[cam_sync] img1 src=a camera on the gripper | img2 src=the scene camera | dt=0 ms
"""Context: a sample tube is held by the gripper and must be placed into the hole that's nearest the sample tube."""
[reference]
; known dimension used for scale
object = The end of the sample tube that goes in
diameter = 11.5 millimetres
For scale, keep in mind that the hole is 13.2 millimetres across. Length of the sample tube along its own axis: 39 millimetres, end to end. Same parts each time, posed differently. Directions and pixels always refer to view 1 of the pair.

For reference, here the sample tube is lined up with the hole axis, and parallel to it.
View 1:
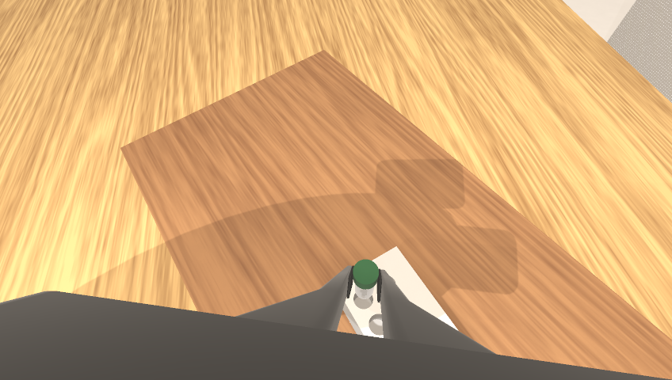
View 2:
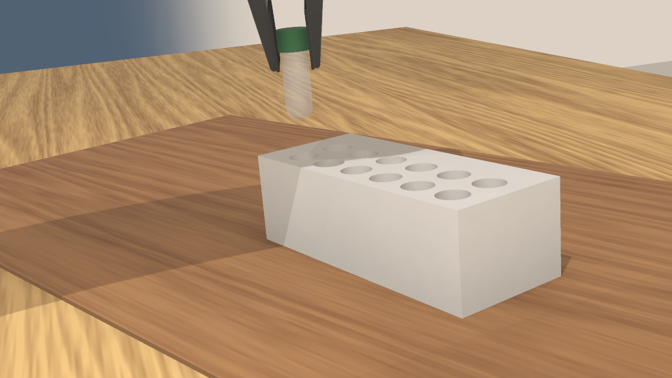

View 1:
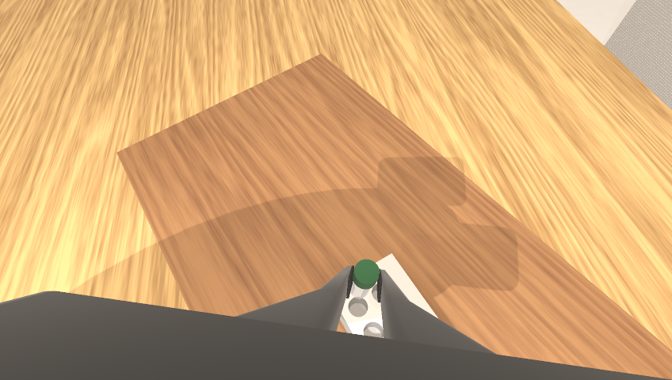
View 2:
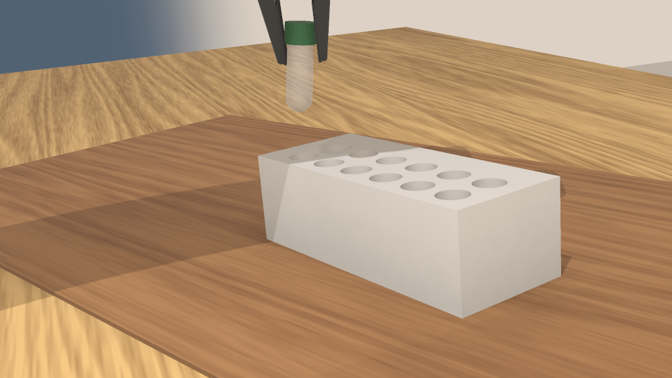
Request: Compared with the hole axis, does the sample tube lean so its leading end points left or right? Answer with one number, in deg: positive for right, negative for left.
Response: -6
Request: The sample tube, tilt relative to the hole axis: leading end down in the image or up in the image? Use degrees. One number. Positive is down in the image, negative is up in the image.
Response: 0
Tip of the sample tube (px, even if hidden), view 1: [358, 291]
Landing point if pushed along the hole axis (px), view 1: [357, 299]
